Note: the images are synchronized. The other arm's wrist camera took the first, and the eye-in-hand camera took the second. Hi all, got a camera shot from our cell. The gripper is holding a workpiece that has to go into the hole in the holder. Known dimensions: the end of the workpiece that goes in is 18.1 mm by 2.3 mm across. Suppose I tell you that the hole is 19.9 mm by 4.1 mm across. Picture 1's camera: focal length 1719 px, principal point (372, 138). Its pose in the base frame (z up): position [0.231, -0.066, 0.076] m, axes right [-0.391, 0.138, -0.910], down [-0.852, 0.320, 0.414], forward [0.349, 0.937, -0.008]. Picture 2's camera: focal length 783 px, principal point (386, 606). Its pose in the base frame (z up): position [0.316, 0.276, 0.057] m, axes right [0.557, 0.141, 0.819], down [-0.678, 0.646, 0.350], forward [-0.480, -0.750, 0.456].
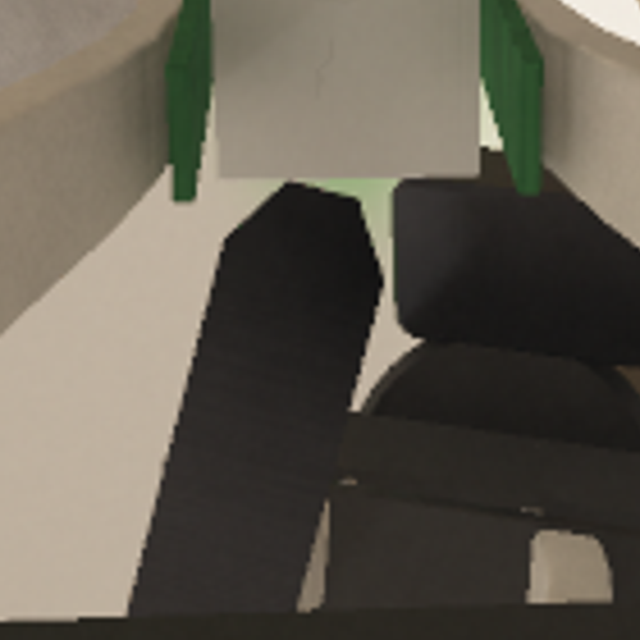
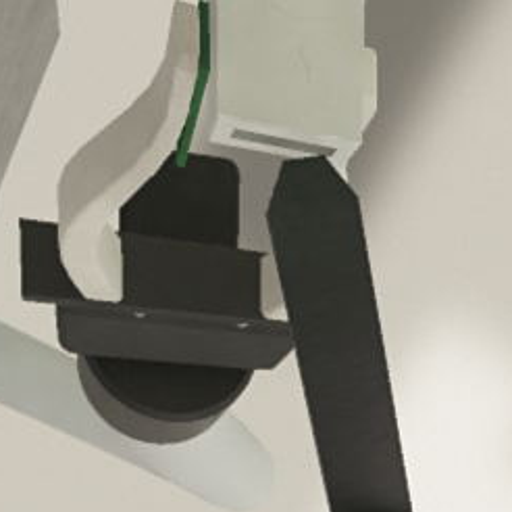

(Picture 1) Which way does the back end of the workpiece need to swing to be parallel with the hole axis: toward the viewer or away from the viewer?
away
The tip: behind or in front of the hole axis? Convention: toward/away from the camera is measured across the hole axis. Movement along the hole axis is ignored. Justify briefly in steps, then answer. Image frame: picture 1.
Tip at (323, 189), hole at (348, 166)
Gap along the axis ≈ 3.4 mm
Pushed straight in, it lands at (322, 158)
Its miss has a component of 8.3 px away from the viewer
Scale that way ≈ 2.34 px/mm
Offset = 8.3 / 2.34 = 3.5 mm
Final answer: behind
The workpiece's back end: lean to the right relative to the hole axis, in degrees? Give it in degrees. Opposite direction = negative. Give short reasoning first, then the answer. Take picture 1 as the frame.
Tip at (323, 189)
30 mm back along its center line: (254, 451)
If it were straight, that would be at (329, 445)
The difference has a component of 74.0 px to the left
At about 8.98 px/mm, that's 74.0 / 8.98 = 8.2 mm
Its back end leans asin(8.2 / 30) = 16° that way, so its tip points to the right
Final answer: -16
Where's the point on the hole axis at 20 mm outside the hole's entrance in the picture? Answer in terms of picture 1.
(351, 343)
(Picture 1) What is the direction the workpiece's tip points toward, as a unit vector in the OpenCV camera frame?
[0.26, -0.96, -0.08]
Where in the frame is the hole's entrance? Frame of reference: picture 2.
(284, 143)
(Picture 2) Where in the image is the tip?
(303, 158)
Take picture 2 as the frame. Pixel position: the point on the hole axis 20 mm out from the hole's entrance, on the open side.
(283, 254)
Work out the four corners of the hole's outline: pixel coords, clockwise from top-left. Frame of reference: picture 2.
(233, 128), (337, 148), (331, 157), (229, 137)
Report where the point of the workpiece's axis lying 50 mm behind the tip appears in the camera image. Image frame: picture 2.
(355, 426)
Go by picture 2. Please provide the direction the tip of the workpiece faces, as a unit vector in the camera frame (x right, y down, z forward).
[-0.18, -0.92, -0.36]
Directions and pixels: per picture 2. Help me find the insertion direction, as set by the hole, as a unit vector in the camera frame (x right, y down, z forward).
[0.03, -0.99, -0.13]
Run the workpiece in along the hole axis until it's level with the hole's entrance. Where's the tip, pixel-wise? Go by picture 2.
(303, 138)
